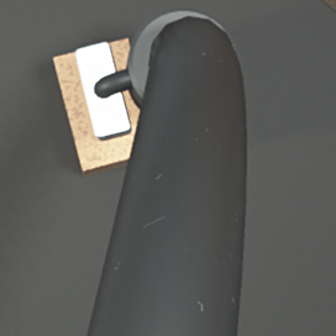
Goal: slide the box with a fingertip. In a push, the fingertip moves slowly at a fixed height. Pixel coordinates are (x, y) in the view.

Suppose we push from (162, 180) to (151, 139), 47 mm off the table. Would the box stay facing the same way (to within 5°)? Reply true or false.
false
